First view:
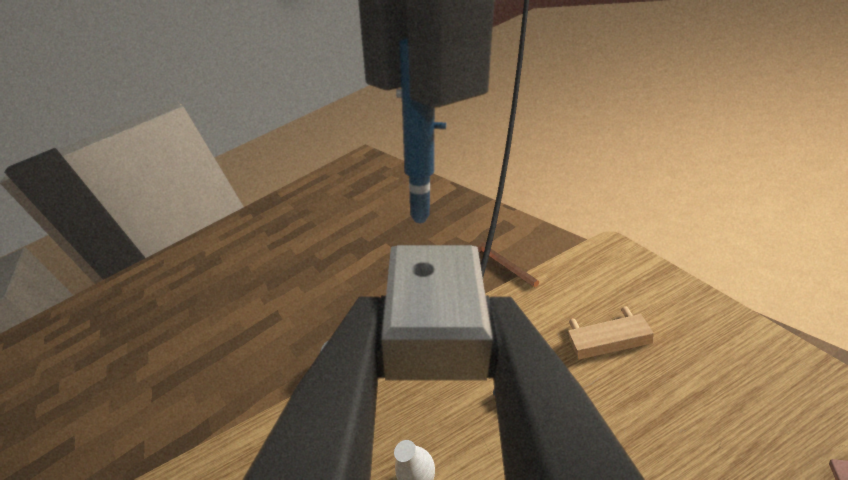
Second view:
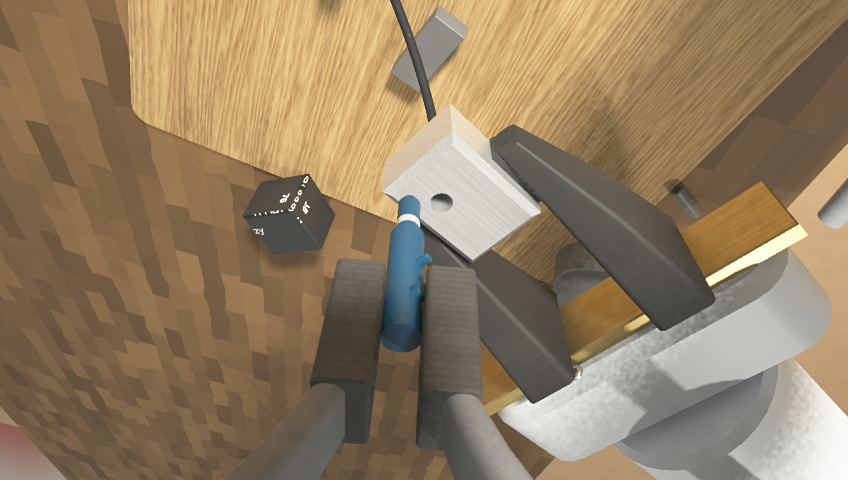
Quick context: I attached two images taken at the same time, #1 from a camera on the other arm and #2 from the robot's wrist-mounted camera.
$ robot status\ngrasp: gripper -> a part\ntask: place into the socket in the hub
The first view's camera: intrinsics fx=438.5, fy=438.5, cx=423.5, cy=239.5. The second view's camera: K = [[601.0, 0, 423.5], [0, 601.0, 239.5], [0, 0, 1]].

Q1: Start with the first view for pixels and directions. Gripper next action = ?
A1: Shift the part 1 mm right and 11 mm closer to the camera. Then guide it straight in.
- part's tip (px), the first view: (419, 220)
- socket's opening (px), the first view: (423, 269)
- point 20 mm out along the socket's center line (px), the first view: (423, 205)
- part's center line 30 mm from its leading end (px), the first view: (418, 111)
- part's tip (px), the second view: (409, 200)
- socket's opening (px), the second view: (441, 202)
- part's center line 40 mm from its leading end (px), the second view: (402, 318)
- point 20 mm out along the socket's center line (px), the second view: (443, 251)
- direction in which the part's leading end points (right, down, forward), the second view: [0.02, -0.61, 0.79]
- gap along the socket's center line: 9 mm
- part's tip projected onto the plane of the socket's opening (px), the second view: (410, 180)
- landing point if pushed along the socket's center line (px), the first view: (420, 245)
